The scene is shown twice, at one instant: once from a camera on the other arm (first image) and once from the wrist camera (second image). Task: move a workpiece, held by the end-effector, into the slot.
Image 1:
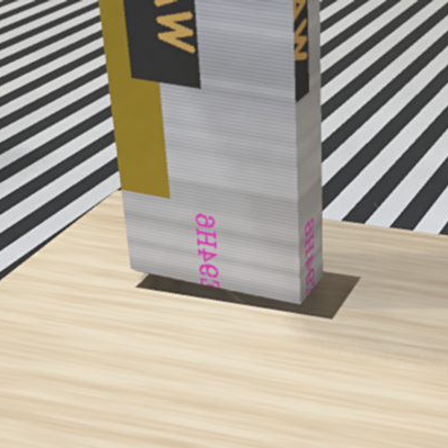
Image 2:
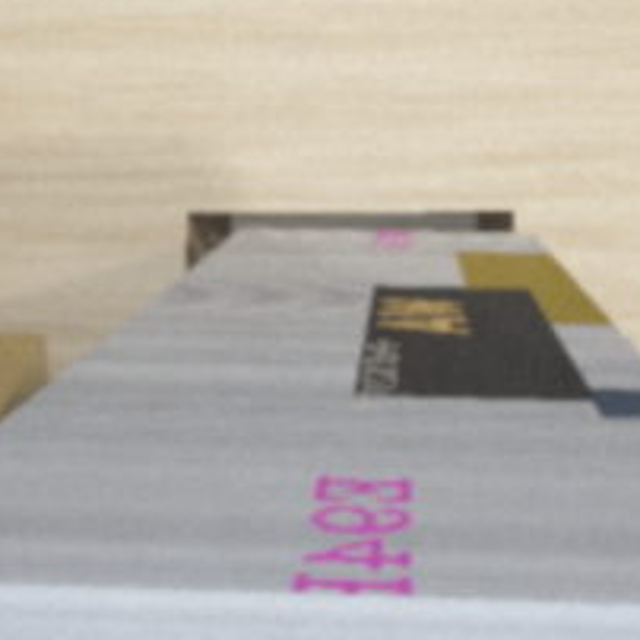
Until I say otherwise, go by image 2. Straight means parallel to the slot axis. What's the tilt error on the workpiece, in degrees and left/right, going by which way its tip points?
2.3° right

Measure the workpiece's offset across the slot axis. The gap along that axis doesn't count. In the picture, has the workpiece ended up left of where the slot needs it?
No
